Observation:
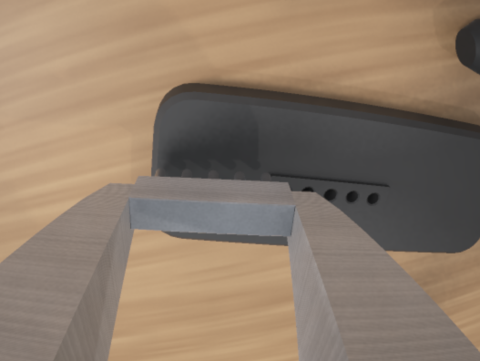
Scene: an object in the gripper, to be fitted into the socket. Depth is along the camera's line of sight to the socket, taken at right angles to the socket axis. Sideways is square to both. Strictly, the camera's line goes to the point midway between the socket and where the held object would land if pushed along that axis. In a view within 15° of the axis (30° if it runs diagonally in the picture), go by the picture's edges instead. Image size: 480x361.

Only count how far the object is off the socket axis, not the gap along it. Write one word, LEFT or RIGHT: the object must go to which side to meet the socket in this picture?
RIGHT

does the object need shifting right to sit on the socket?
yes

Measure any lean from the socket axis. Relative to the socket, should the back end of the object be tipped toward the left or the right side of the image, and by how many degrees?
Toward the right side, 2 degrees

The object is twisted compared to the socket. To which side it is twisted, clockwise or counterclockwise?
Counterclockwise

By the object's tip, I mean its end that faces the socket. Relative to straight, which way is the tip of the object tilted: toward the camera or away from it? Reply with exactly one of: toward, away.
away

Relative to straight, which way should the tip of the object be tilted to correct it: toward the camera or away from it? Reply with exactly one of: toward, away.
toward

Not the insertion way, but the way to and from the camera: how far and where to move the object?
23.0 mm farther from the camera
